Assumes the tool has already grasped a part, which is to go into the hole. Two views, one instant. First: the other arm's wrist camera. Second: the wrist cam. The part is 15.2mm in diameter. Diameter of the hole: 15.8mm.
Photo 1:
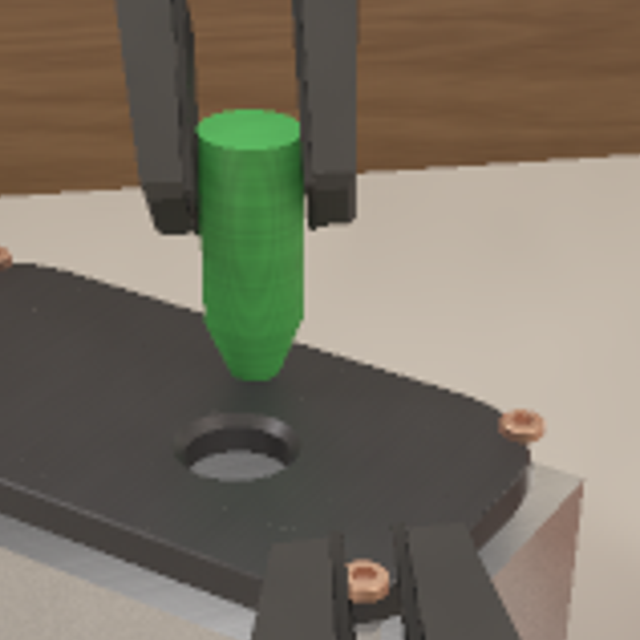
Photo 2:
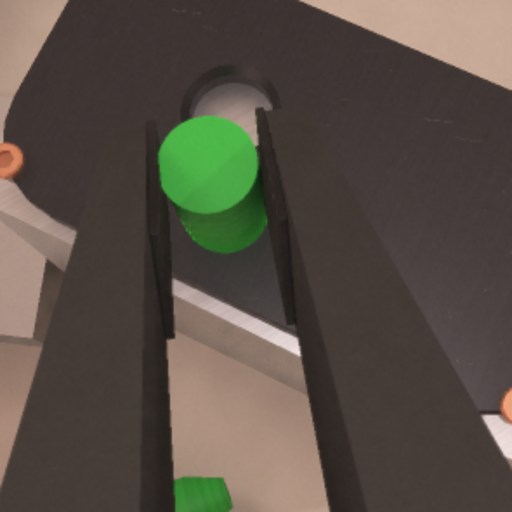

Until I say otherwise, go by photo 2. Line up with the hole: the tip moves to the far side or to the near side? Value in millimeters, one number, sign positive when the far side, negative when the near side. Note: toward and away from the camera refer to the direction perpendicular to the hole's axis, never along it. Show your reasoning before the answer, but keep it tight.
Photo 2: tip at (230, 222), hole at (230, 111)
Photo 1: tip at (254, 368), hole at (236, 445)
Let g be the gap along the axis, d the offset away from photo 2's camera, and s the offset to the right in photo 2
s ≈ -6.4 mm
In photo 2 it looks -19.3 mm out along the axis: 0.32 g + 0.94 d + 0.04 s = -19.3
In photo 1 it looks 11.9 mm out along the axis: 0.85 g - 0.52 d - 0.08 s = 11.9
Solving: g = 0.8 mm, d = -20.5 mm
=> +20.5
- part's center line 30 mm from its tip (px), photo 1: (251, 189)
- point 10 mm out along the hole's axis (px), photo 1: (235, 386)
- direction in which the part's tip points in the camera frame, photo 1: [-0.04, 0.80, 0.59]
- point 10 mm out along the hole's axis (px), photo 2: (225, 94)
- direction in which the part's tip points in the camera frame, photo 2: [0.08, 0.27, 0.96]
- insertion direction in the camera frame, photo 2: [0.08, 0.27, 0.96]
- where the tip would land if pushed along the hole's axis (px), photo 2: (230, 223)
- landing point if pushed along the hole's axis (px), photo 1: (254, 374)
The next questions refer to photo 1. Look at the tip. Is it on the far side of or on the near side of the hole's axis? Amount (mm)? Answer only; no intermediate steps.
far side, 21.3 mm
